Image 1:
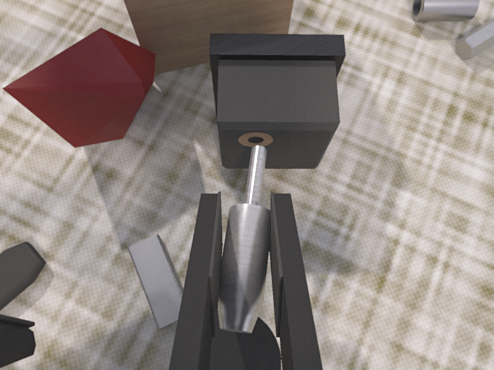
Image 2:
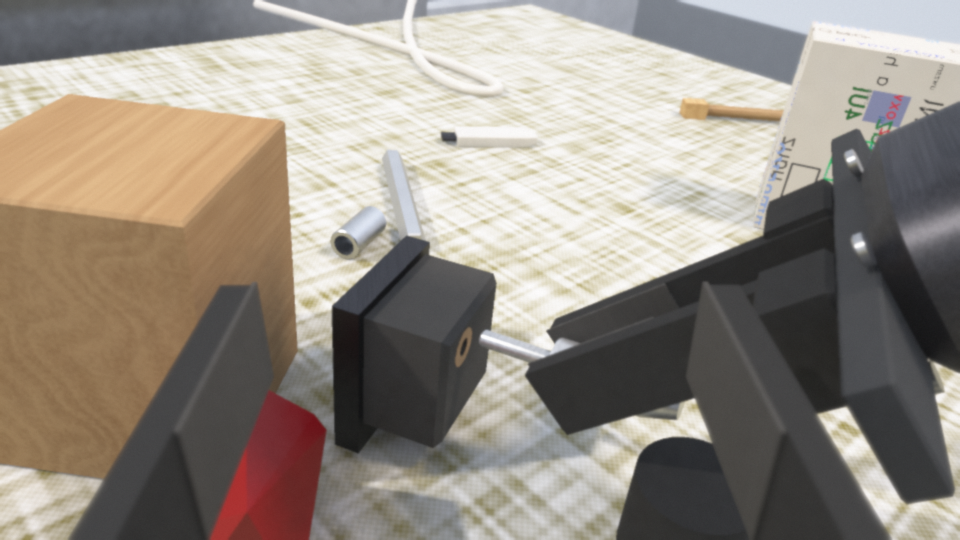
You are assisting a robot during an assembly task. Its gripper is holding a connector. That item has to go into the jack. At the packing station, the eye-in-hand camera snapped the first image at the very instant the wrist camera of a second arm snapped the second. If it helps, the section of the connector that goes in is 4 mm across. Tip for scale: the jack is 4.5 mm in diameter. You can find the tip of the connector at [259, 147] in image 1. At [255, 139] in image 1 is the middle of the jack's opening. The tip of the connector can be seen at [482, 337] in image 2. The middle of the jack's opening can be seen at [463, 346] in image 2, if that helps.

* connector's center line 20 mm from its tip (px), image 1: [250, 219]
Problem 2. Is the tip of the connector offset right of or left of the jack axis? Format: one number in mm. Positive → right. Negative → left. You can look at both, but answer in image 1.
+1.0
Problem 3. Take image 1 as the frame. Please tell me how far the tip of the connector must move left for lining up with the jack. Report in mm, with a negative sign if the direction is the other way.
+1.0
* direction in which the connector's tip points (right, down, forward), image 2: [-0.87, -0.25, 0.42]
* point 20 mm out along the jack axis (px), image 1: [256, 210]
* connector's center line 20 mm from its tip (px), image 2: [563, 364]
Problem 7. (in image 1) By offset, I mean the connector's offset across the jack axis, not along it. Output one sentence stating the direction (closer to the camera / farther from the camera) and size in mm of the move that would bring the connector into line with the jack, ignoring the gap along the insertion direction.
Move it 3.5 mm farther from the camera.
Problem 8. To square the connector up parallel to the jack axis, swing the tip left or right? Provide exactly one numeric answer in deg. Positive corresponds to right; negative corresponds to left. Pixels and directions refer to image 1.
-7
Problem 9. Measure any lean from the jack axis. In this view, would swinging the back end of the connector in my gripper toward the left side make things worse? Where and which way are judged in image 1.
Yes
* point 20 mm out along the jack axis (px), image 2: [546, 373]
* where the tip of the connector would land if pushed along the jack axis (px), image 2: [466, 332]
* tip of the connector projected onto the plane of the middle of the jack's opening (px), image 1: [259, 134]
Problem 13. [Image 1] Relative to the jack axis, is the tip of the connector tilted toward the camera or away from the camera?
away
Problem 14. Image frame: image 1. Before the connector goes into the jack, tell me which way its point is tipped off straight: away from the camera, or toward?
Away
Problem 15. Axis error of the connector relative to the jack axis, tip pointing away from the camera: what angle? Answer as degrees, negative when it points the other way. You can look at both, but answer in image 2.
+9
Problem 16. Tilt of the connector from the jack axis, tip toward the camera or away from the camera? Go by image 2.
away
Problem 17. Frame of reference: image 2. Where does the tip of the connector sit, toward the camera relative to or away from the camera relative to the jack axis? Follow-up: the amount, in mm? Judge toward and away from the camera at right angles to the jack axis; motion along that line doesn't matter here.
toward, 1.6 mm
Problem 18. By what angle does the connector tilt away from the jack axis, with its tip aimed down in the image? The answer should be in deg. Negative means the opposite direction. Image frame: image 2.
-1
